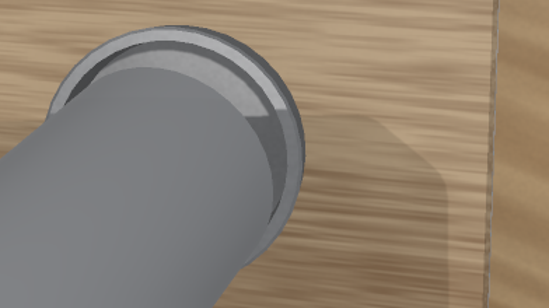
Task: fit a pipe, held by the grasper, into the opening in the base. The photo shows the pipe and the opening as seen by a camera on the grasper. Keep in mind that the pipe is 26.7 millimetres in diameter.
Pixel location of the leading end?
x=161, y=174
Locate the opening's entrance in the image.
x=167, y=155
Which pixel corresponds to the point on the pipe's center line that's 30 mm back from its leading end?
x=55, y=286
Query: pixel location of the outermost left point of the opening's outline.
x=54, y=152
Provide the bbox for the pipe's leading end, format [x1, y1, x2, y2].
[58, 67, 272, 279]
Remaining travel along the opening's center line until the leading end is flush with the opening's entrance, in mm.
Unclear from nearly end-on: probably 11 to 31 mm. A side view would help.
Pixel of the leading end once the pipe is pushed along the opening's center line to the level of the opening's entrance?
x=174, y=162
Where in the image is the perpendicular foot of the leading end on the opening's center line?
x=154, y=167
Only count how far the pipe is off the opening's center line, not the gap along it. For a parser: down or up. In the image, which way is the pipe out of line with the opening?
down
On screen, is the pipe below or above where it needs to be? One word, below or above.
below
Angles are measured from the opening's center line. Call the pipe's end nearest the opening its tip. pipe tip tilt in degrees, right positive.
14.2
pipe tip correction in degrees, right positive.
-14.2
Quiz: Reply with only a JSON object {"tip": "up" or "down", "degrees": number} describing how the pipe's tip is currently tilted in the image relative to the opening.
{"tip": "up", "degrees": 16.4}
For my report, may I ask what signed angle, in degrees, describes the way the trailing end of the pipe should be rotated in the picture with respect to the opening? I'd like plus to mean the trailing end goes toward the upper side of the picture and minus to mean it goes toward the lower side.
+16.4°
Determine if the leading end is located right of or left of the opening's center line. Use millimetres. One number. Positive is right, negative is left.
1
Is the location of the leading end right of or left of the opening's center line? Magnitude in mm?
Right, 1 mm
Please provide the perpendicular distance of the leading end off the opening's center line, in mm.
1 mm
